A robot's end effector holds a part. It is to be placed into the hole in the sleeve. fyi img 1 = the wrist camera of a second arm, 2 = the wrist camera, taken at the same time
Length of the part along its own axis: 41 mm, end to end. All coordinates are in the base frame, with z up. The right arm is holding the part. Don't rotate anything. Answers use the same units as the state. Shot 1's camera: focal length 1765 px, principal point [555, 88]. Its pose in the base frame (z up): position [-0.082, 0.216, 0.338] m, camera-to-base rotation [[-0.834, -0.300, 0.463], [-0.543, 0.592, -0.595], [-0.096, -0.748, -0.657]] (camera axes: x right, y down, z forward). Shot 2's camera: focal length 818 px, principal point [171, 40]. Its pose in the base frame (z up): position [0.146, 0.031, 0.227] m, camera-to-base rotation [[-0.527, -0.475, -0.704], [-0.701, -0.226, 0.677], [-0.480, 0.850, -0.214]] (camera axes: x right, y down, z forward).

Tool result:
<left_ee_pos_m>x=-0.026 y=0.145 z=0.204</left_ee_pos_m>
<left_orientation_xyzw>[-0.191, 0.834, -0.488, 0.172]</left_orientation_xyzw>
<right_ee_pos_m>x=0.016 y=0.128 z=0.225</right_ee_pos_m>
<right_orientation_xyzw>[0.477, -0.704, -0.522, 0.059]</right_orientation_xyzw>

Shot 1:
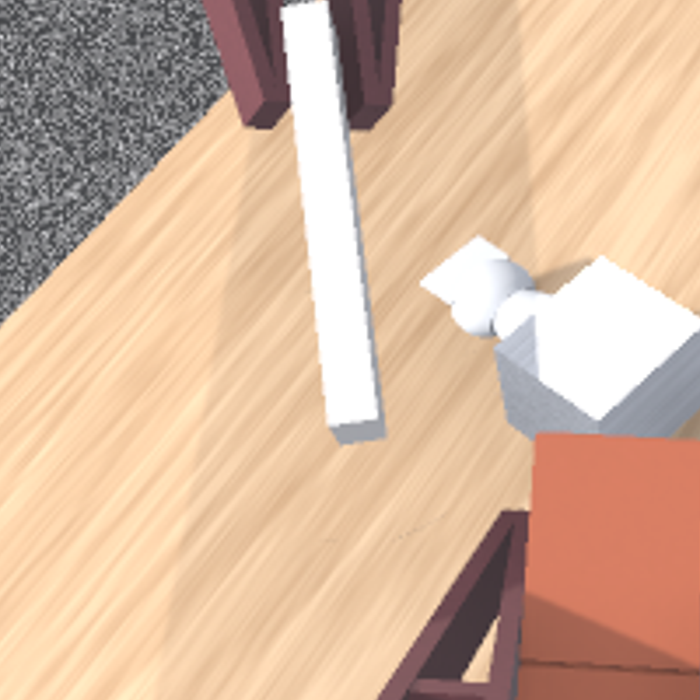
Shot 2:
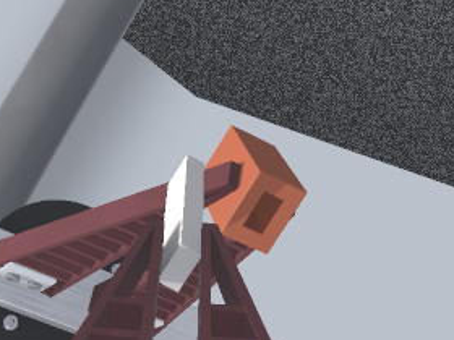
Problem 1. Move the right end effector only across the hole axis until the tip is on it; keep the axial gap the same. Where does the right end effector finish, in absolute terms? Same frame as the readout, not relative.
x=-0.005 y=0.117 z=0.224
